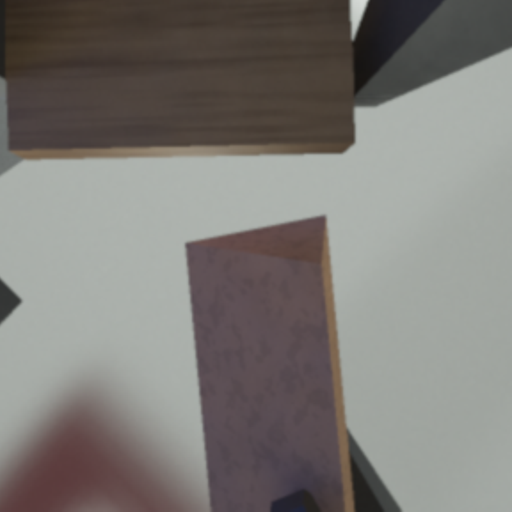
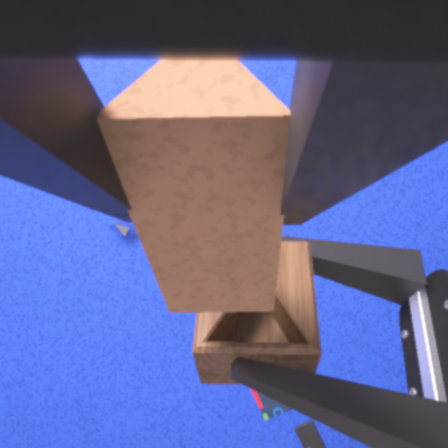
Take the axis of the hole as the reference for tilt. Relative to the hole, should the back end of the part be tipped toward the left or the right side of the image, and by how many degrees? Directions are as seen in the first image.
Toward the left side, 3 degrees

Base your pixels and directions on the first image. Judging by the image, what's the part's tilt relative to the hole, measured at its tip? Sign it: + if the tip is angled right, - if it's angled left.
-3°

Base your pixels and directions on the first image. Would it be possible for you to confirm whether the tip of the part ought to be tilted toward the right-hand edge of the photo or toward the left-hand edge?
It ought to be tilted toward the right-hand edge.

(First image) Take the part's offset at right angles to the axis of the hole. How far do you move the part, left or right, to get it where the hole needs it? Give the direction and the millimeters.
2 mm left

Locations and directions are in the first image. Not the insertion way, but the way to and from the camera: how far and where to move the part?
14 mm closer to the camera
